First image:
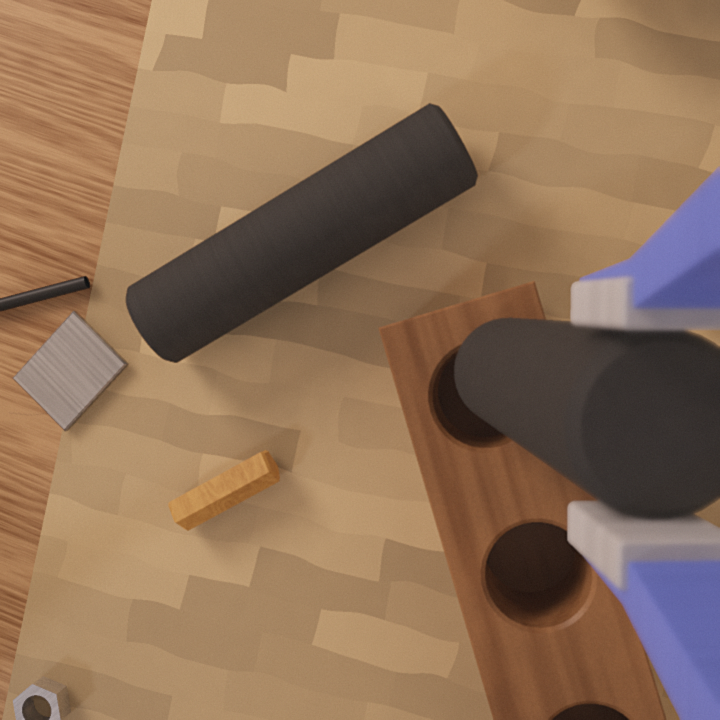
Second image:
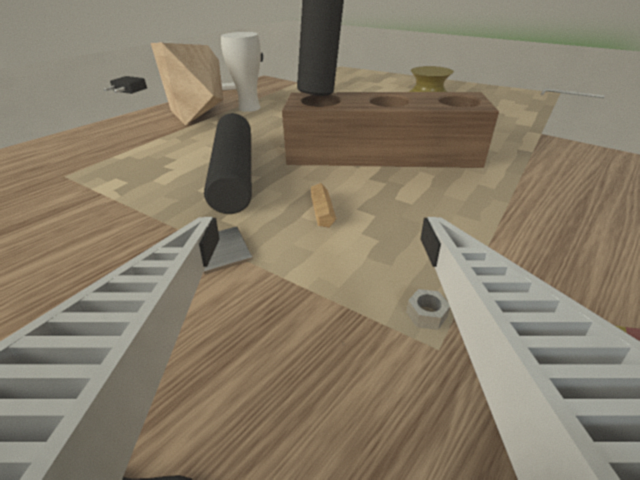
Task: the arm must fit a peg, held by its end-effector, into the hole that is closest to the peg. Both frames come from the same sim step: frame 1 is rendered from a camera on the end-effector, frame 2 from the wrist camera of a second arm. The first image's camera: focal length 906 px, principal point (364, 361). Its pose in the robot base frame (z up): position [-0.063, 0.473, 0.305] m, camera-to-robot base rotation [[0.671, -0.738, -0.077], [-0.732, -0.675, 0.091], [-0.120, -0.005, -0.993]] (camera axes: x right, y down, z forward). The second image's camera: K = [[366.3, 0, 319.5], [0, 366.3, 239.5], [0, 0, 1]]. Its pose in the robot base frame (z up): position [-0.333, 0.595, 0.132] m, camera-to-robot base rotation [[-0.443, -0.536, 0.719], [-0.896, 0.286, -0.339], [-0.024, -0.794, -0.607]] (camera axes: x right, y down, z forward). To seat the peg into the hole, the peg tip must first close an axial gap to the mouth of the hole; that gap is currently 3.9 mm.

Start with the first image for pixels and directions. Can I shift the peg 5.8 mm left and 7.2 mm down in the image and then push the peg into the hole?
Not yet. Swing the peg's rear end 10° left and 4° up in the image, pivoting on its tip. Then make that move, and guide it straight in.
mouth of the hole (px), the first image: (485, 395)
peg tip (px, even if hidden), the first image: (505, 370)
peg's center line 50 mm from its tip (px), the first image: (551, 386)
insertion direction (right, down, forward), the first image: [0.12, 0.00, 0.99]
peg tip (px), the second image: (315, 92)
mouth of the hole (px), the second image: (321, 100)
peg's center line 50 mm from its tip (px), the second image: (321, 19)
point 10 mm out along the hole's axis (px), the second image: (320, 87)
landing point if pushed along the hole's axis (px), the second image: (315, 97)
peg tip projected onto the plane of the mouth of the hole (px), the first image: (505, 370)
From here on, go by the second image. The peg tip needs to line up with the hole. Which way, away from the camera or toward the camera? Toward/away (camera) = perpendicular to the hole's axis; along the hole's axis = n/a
toward
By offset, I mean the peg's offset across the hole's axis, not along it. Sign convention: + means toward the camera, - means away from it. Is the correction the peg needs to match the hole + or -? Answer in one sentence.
The correction is +.
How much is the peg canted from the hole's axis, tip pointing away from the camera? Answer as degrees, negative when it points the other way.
-8
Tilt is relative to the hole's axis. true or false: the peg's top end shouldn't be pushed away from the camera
true
